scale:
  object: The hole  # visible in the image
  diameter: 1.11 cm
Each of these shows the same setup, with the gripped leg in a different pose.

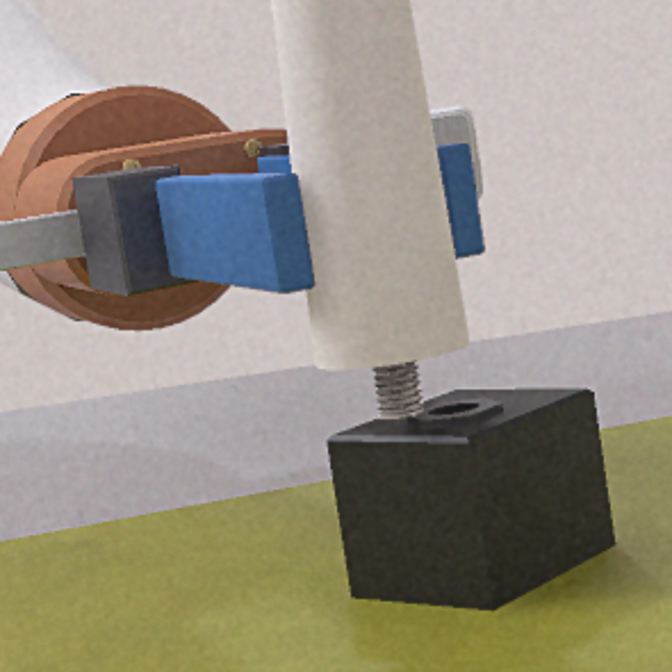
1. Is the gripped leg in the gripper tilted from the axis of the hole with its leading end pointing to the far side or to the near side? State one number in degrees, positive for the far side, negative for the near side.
-1
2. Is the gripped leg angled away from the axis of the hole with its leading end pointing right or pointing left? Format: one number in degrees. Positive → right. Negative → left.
0
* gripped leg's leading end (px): x=402, y=414
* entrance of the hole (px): x=454, y=408
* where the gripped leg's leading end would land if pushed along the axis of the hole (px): x=402, y=417
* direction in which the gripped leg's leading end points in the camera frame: [0.14, 0.99, 0.07]

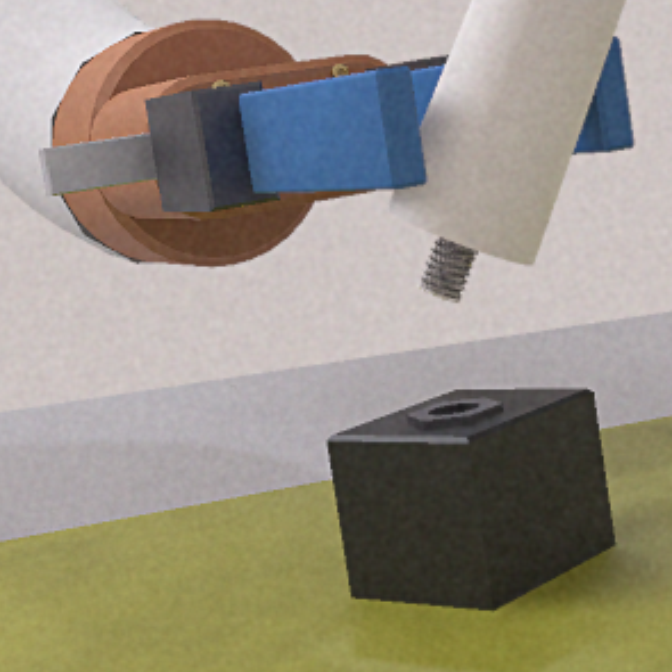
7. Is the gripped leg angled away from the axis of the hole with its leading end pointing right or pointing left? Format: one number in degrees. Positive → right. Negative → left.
-29
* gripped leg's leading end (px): x=438, y=294
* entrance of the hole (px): x=454, y=408
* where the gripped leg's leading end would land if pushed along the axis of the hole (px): x=455, y=410
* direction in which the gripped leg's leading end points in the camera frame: [-0.36, 0.93, 0.07]

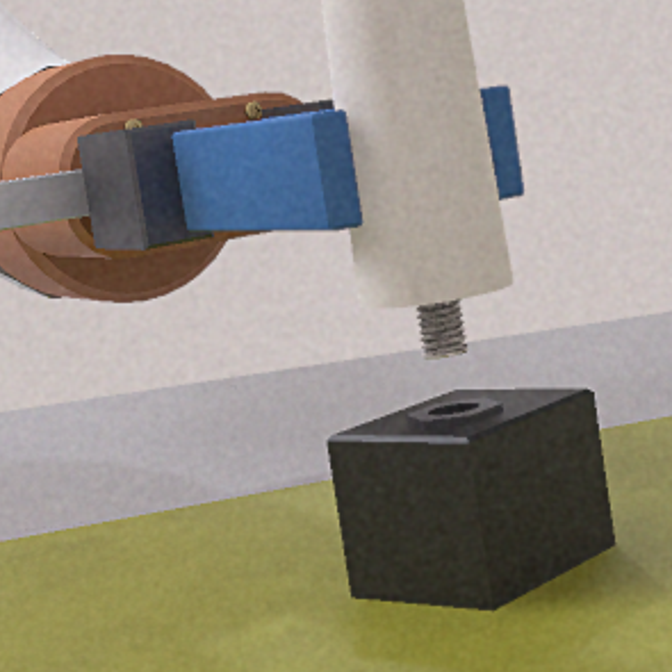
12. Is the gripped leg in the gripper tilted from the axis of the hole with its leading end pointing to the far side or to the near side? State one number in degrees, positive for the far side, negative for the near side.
0
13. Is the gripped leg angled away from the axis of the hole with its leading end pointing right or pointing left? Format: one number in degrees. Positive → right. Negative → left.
0
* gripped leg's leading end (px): x=445, y=354
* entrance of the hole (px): x=454, y=408
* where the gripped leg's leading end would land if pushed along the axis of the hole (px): x=454, y=408
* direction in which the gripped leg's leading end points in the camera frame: [0.14, 0.99, 0.08]

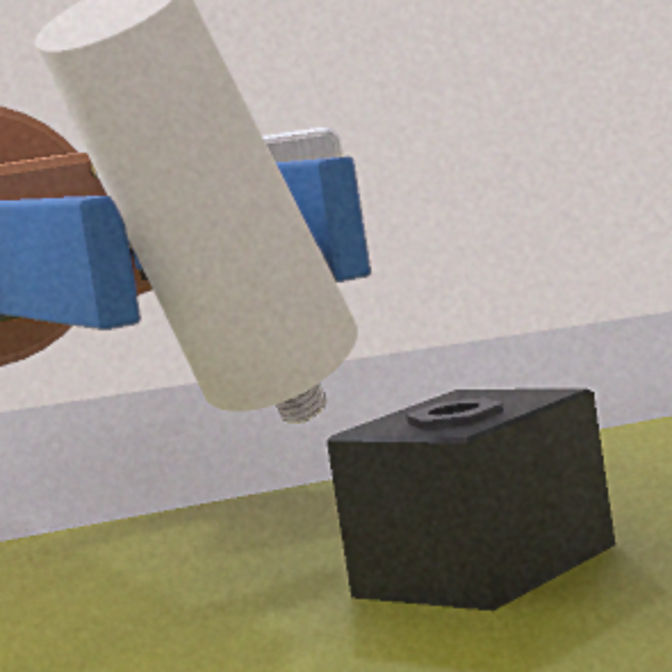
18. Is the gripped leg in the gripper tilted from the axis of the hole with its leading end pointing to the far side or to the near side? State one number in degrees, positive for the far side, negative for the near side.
+22
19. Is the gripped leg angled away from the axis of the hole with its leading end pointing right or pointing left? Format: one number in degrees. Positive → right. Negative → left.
+14
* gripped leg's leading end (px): x=305, y=409
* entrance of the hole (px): x=454, y=408
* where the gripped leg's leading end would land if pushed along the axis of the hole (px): x=311, y=446
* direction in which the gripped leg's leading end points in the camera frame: [0.33, 0.82, 0.46]

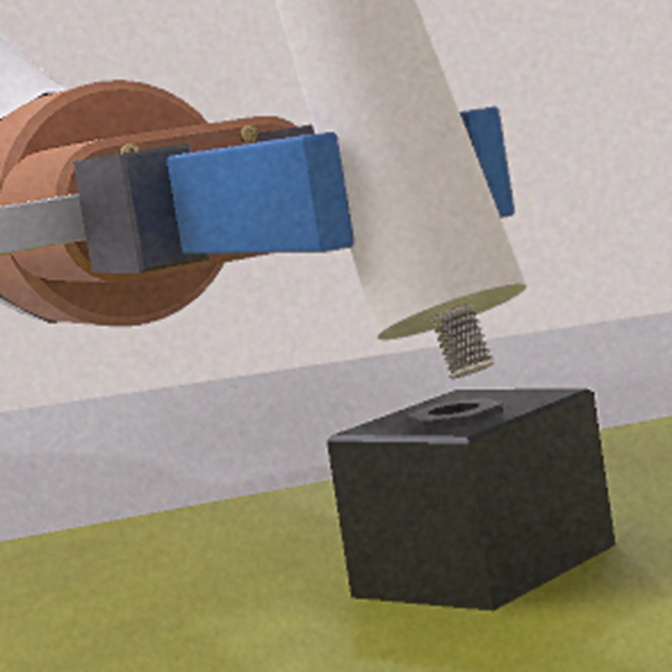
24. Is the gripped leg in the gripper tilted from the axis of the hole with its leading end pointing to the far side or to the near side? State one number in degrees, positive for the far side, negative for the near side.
-16
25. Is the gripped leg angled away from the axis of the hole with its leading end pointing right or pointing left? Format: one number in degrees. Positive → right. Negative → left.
+10
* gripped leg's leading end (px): x=472, y=371
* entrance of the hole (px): x=454, y=408
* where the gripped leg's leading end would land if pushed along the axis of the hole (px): x=478, y=412
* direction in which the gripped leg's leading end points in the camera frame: [0.33, 0.93, -0.18]

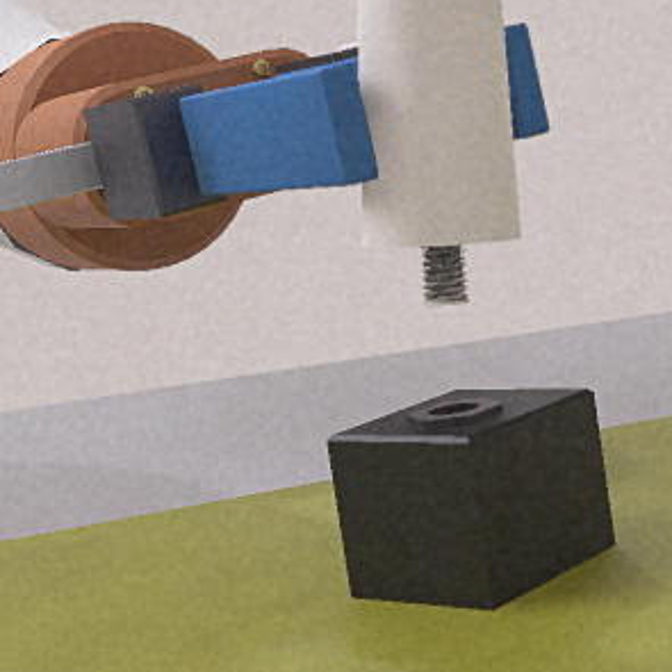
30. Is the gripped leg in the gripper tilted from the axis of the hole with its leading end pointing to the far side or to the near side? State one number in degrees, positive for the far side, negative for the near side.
-2
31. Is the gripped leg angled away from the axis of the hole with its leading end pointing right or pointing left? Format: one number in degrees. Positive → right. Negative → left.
-5
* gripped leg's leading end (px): x=446, y=303
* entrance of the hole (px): x=454, y=408
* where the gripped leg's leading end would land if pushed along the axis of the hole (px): x=462, y=409
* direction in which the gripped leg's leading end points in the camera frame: [0.05, 1.00, 0.04]

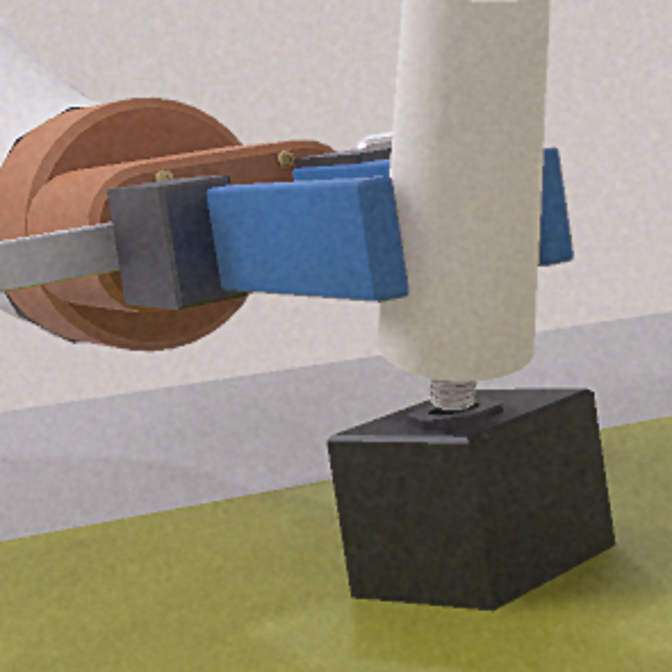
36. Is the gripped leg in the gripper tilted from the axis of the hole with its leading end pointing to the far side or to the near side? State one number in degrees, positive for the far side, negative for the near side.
+18
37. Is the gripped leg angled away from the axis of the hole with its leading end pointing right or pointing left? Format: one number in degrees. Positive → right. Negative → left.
-11
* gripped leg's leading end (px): x=452, y=400
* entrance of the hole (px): x=454, y=408
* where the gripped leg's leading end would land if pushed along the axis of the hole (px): x=453, y=408
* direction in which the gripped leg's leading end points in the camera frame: [-0.07, 0.92, 0.38]

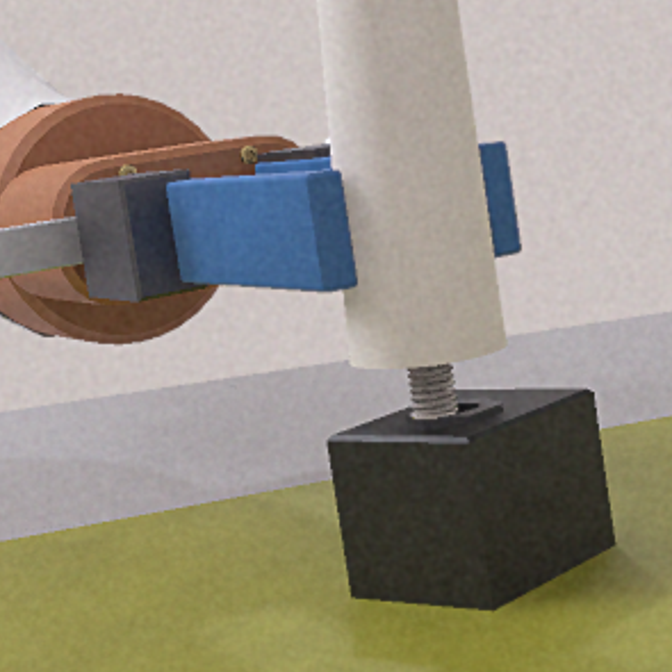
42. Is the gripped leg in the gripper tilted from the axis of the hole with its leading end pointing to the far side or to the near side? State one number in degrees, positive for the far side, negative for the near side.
0
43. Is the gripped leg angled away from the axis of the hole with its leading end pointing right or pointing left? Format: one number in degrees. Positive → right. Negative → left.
-2
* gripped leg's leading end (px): x=435, y=414
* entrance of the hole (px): x=454, y=408
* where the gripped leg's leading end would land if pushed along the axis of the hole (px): x=435, y=415
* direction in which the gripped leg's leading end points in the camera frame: [0.11, 0.99, 0.09]
